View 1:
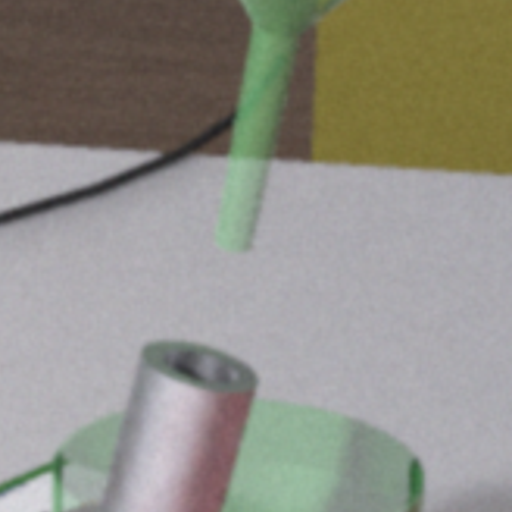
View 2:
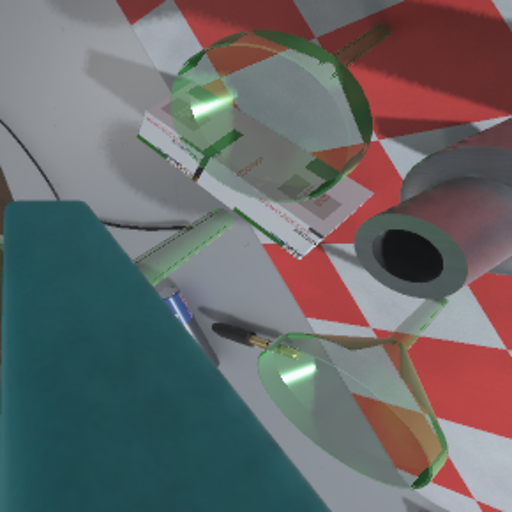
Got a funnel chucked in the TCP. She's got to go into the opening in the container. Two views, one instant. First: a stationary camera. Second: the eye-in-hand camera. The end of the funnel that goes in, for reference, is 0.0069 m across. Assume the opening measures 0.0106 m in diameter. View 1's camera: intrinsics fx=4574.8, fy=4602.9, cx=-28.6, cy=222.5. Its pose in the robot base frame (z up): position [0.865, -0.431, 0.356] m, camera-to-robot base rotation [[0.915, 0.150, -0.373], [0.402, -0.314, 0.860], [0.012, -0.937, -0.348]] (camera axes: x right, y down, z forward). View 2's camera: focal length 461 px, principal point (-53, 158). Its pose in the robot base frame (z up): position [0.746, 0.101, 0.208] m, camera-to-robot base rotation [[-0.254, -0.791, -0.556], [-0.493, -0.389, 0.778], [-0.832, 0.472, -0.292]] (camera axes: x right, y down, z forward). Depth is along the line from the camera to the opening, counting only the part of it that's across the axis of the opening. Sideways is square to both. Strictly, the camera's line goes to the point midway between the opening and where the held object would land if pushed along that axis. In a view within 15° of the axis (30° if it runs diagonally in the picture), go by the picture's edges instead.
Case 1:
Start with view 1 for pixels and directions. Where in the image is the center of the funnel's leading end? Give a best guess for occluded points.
(233, 243)
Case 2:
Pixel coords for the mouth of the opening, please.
(200, 366)
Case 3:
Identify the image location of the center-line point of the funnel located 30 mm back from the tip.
(272, 56)
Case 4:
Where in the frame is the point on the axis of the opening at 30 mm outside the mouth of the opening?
(255, 166)
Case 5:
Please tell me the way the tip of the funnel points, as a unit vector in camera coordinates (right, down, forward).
[-0.16, 0.88, 0.46]
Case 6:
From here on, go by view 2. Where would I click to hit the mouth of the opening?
(405, 255)
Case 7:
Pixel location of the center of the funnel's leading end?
(222, 218)
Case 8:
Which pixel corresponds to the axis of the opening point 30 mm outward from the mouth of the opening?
(302, 314)
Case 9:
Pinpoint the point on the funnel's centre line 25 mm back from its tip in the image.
(158, 262)
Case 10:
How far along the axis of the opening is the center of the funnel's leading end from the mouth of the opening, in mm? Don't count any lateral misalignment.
7 mm
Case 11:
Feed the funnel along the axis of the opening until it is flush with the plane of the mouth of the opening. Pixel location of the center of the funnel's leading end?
(243, 209)
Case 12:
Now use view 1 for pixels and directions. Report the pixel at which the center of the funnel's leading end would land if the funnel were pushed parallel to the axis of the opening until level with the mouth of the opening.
(220, 290)
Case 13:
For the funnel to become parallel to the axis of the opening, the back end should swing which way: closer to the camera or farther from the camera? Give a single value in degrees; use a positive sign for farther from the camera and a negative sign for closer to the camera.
8
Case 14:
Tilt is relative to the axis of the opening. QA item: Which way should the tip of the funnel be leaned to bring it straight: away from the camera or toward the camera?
The tip should be leaned 8° toward the camera.
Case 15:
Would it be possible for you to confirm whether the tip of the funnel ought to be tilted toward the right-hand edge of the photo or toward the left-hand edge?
It ought to be tilted toward the left-hand edge.
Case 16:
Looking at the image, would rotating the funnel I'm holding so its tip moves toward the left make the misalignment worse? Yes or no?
No
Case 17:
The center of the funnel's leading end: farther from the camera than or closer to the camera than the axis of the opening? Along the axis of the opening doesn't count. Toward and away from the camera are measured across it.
Farther
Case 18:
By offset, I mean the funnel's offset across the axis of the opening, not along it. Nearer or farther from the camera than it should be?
farther
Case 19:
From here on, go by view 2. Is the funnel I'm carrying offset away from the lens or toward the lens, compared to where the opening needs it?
It's offset away from the lens.
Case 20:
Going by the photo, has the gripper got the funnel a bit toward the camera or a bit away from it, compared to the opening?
A bit away from the camera, 23 mm.
